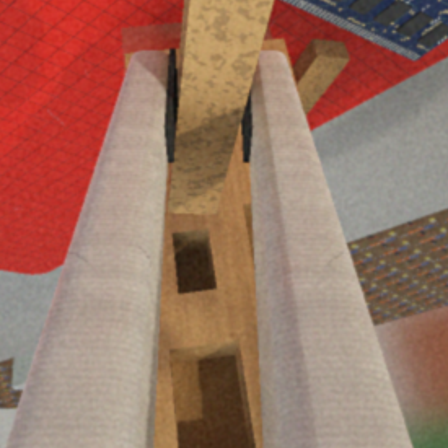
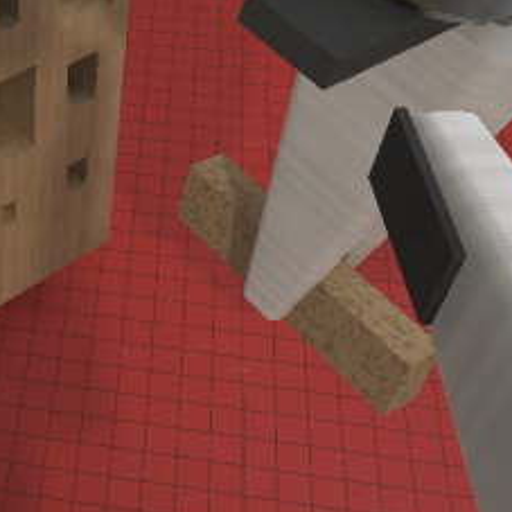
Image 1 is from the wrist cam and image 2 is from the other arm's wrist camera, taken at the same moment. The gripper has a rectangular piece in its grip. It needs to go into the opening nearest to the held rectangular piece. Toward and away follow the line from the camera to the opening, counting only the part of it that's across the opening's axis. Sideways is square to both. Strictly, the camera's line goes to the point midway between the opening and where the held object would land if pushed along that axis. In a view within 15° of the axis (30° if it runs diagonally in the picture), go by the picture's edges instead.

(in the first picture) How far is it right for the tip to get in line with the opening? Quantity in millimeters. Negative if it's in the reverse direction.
0

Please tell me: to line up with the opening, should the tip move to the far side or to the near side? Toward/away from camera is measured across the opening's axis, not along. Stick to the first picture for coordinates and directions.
Near side

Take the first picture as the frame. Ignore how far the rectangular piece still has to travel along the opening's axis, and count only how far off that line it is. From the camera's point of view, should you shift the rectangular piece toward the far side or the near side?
The near side

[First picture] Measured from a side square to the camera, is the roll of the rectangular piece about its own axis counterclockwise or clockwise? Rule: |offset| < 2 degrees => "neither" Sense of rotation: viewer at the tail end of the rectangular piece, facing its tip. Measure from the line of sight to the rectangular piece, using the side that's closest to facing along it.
Counterclockwise

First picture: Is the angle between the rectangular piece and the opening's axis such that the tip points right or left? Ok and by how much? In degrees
Left, 5 degrees

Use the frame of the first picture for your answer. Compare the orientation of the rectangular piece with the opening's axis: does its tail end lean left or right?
Right

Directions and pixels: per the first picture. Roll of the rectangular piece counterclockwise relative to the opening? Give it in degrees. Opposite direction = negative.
-8

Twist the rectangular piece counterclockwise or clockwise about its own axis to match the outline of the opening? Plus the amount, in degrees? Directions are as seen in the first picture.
Counterclockwise, 8 degrees

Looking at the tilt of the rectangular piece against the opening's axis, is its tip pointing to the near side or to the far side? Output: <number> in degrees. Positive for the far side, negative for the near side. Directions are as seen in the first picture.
0
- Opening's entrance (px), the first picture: (193, 260)
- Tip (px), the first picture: (192, 177)
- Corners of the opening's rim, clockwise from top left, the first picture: (171, 232), (208, 228), (217, 289), (178, 294)
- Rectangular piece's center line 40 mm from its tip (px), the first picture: (215, 43)
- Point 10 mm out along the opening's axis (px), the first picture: (193, 245)
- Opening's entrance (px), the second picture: (82, 81)
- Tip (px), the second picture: (199, 184)
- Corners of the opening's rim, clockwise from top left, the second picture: (68, 65), (98, 49), (95, 97), (66, 113)
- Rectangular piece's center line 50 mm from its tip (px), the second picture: (371, 344)
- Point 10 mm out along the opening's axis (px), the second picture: (110, 104)
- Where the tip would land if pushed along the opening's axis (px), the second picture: (81, 89)
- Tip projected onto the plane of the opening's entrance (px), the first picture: (193, 250)
